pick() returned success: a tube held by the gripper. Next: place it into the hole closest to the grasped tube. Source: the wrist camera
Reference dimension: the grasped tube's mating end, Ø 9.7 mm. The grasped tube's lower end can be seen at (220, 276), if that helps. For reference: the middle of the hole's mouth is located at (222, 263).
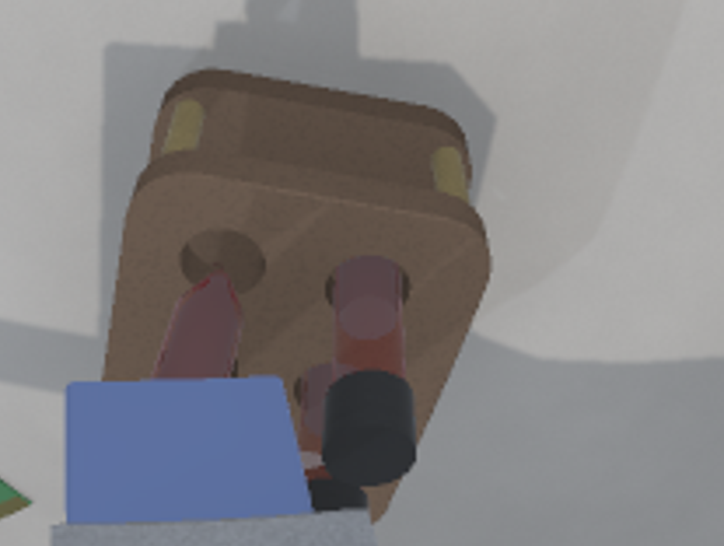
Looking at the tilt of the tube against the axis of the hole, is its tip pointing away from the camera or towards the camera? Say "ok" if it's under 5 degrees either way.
ok
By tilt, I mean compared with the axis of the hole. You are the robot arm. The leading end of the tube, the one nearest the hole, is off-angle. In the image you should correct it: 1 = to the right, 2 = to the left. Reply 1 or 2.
2
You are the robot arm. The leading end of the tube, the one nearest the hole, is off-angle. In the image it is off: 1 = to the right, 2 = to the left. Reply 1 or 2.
1
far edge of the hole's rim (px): (216, 295)
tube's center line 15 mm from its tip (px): (200, 345)
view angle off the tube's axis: 40 degrees
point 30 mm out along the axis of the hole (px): (195, 411)
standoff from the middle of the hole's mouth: 2.2 mm
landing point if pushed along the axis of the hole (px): (221, 267)
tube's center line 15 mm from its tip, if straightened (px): (208, 346)
